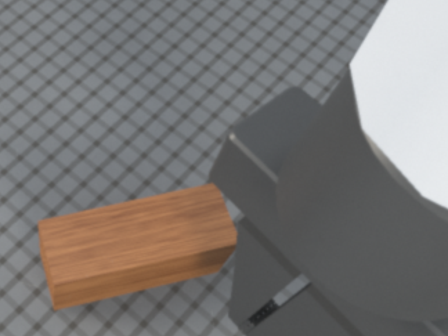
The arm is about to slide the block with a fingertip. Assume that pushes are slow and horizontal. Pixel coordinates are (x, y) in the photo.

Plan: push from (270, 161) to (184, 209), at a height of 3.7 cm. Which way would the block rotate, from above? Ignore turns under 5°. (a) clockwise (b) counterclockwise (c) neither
c
